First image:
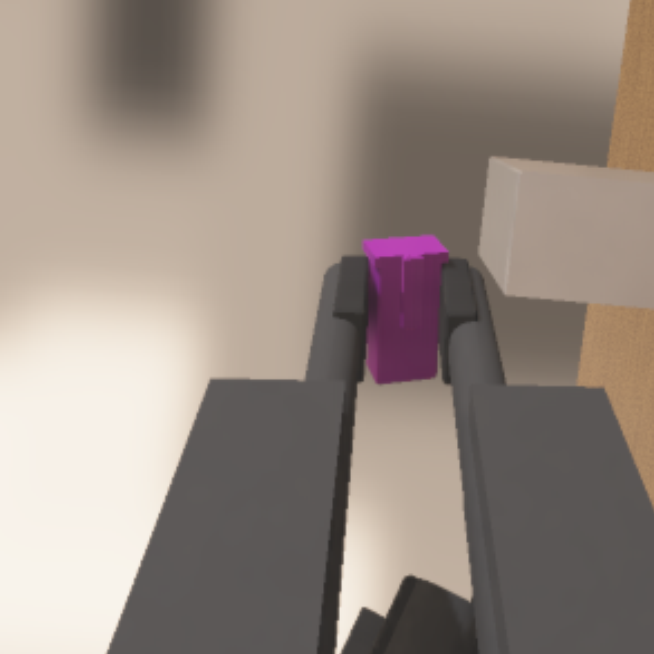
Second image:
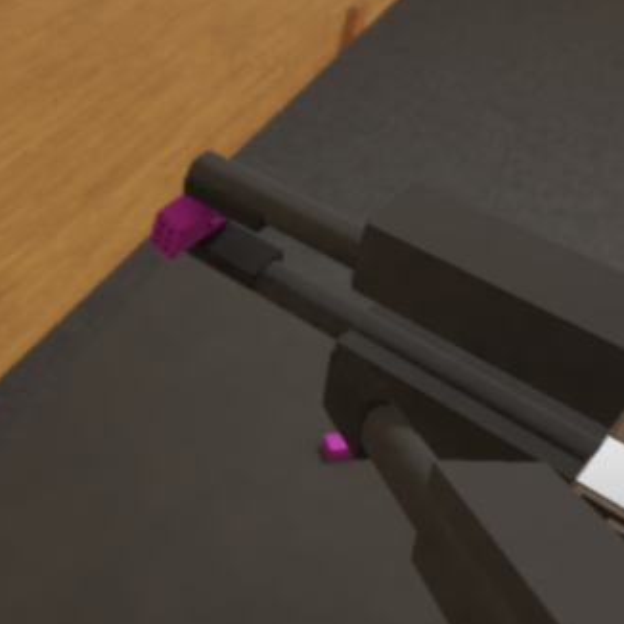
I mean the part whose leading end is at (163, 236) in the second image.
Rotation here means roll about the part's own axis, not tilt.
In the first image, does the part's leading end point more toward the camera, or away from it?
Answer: away
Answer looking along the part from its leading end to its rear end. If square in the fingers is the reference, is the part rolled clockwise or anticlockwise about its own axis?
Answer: clockwise
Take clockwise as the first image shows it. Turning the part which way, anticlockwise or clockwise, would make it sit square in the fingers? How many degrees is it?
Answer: clockwise, 16°
